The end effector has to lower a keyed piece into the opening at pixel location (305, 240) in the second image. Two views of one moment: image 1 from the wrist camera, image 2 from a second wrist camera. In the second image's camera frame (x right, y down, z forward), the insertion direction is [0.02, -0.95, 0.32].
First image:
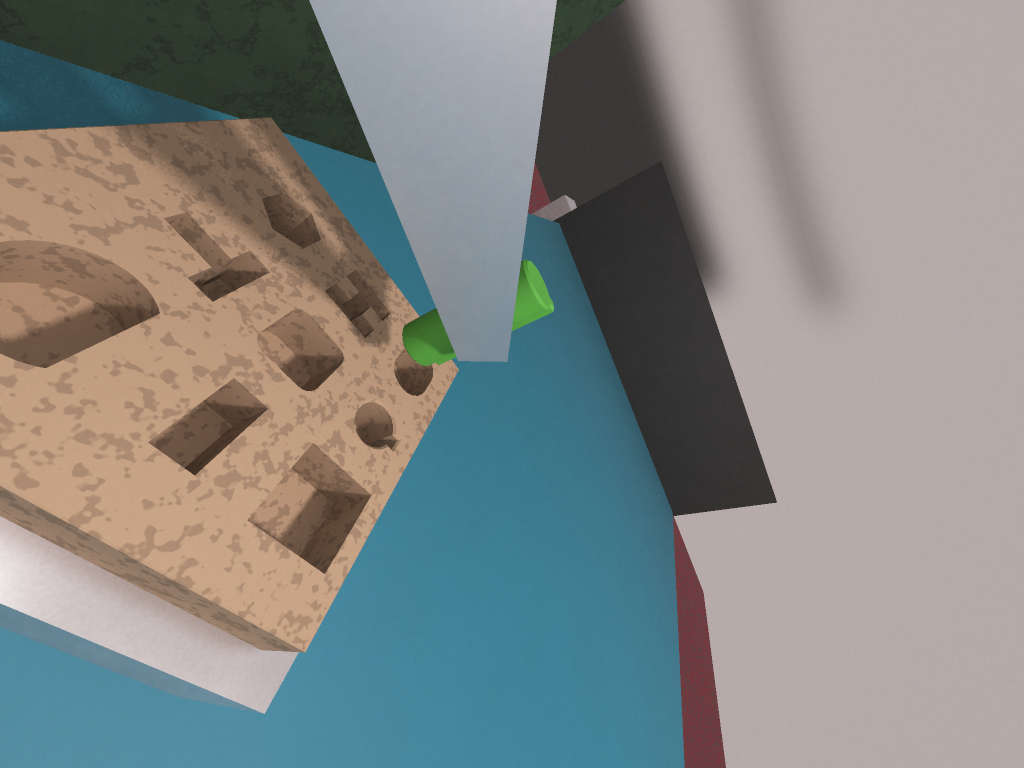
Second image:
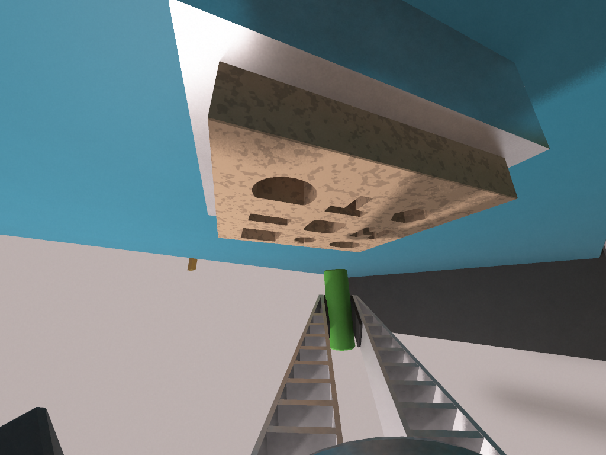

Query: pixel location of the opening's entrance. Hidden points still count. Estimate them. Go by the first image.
(376, 424)
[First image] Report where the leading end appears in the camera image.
(417, 345)
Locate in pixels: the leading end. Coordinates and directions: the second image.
(335, 270)
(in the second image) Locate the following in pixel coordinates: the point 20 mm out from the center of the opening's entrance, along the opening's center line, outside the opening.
(304, 265)
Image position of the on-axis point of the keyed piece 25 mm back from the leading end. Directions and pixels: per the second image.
(338, 306)
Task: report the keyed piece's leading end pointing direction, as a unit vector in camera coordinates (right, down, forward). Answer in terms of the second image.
[-0.05, -0.95, 0.29]
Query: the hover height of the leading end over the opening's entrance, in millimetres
24 mm
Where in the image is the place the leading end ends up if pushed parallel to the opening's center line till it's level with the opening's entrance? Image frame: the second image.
(334, 238)
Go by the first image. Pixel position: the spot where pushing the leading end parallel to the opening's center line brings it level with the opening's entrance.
(373, 366)
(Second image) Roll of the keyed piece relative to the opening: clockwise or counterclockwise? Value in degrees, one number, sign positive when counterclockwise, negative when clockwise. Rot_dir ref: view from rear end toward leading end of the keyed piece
20.4
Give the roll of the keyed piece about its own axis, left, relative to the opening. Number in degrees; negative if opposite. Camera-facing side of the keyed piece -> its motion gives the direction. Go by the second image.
20.4
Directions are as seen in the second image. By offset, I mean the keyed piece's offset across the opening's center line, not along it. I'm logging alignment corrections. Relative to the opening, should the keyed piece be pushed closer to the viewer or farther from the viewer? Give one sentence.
It should be pushed farther from the viewer.
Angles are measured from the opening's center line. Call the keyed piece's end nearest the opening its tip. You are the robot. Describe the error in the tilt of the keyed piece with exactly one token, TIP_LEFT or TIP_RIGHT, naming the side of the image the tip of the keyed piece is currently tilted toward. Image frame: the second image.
TIP_LEFT
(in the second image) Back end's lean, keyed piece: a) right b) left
a
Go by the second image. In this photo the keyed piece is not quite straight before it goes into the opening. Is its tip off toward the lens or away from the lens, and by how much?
Toward the lens, 1.8°
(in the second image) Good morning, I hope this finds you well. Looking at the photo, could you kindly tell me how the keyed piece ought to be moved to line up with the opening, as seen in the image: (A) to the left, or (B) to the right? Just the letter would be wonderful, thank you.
A
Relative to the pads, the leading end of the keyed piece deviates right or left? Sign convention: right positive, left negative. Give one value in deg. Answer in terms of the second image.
-3.5
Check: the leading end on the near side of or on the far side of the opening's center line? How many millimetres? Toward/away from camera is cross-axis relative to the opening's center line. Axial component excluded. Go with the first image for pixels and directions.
Far side, 11 mm
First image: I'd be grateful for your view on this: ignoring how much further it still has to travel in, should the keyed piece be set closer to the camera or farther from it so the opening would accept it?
closer
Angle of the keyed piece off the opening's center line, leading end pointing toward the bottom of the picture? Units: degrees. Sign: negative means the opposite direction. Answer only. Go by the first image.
1.6
